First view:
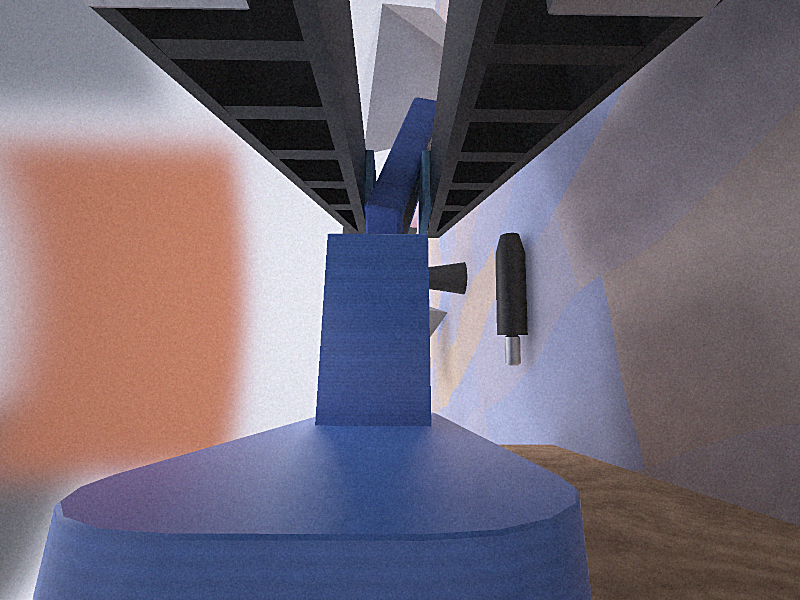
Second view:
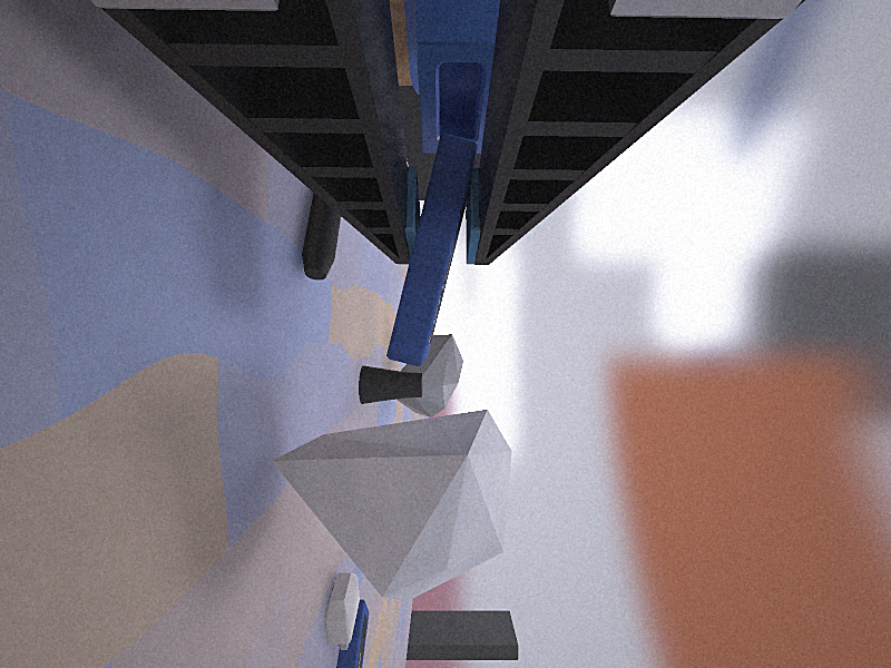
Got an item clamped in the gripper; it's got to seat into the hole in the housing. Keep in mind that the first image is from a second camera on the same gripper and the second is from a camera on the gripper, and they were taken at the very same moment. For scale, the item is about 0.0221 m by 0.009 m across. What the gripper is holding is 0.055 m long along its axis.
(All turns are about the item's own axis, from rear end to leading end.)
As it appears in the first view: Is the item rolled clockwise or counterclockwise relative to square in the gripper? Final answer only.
Clockwise
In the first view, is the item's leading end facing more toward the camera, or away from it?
Toward
